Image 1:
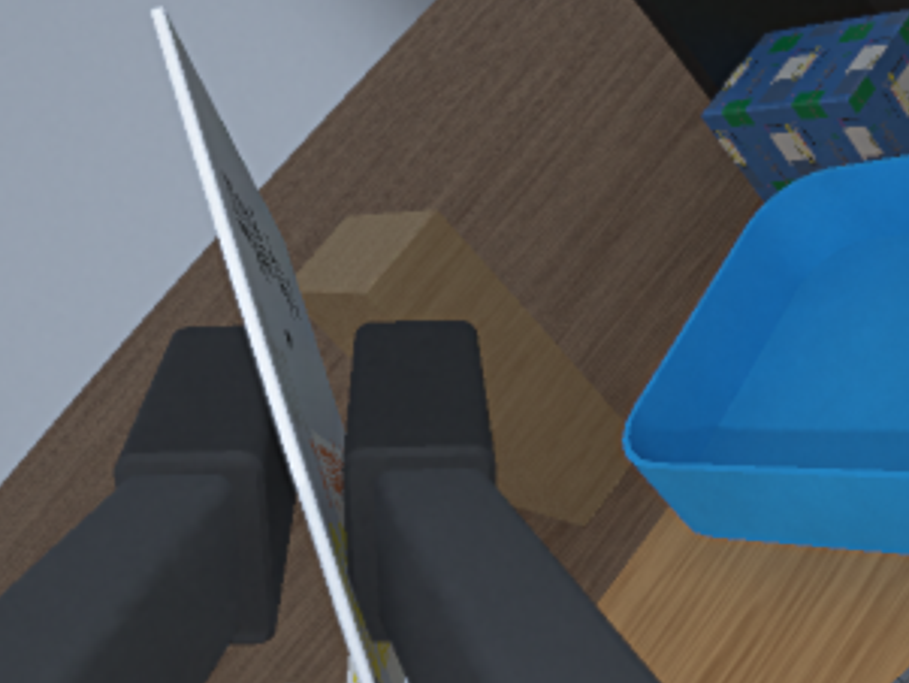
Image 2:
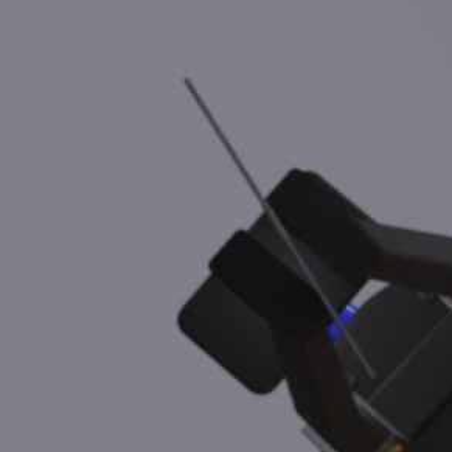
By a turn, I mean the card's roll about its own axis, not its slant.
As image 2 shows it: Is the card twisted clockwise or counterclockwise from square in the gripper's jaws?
Clockwise

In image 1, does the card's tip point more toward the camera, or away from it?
Away

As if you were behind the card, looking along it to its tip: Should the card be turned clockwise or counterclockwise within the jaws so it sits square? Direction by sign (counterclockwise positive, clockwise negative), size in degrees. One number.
-17
